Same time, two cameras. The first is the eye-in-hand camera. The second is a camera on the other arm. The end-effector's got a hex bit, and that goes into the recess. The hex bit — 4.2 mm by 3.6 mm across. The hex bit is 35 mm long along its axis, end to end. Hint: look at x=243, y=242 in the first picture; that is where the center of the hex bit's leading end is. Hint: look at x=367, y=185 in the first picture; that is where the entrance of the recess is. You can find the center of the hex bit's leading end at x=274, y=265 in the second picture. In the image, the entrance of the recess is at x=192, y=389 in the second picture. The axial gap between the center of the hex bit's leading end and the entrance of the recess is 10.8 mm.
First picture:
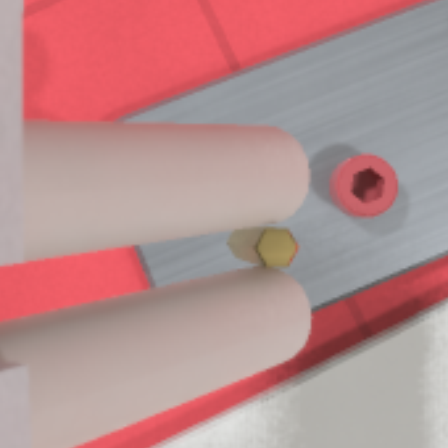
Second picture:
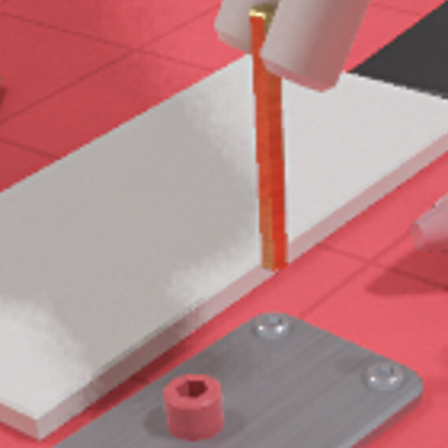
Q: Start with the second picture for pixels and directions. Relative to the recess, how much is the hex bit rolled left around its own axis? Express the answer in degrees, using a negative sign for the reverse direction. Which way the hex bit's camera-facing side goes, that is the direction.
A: 21
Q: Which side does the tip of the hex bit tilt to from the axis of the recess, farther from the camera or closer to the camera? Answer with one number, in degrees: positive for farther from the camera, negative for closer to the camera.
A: 0
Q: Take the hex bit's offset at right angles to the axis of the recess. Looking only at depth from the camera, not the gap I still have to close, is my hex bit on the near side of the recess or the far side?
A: It's on the far side.
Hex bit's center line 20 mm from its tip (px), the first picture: x=260, y=245
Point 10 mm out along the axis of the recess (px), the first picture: x=384, y=183
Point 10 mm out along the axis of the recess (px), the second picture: x=185, y=327
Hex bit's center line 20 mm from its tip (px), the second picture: x=269, y=128
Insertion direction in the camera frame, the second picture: [0.06, 0.73, 0.68]
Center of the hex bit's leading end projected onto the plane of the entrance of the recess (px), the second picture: x=278, y=330
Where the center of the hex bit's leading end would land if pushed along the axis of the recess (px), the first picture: x=235, y=241
